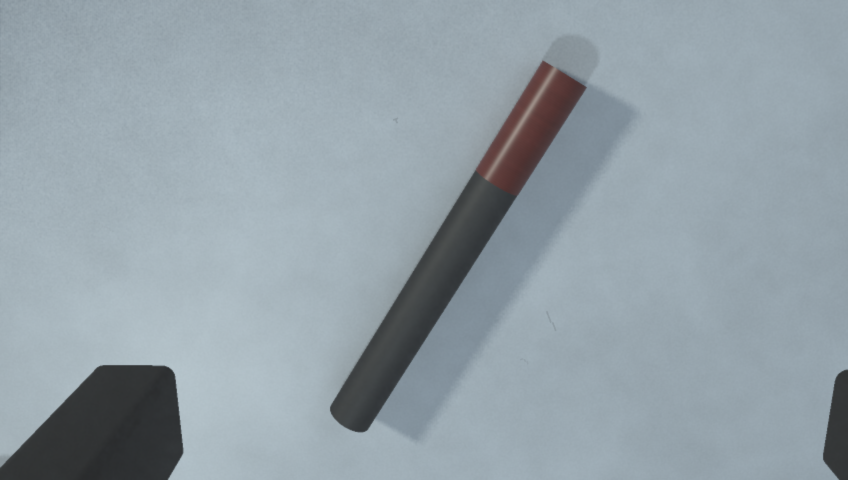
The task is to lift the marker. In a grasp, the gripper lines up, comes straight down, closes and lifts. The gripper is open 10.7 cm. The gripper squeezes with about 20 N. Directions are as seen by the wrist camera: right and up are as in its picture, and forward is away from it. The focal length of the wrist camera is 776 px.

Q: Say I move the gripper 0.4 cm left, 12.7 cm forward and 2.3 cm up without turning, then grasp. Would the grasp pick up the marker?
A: No

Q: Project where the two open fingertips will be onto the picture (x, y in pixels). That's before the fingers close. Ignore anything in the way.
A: (289, 256) and (613, 257)

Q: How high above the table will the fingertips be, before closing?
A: 1.1 cm

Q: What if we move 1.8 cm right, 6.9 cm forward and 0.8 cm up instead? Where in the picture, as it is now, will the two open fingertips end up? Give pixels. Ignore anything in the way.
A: (336, 319) and (756, 320)
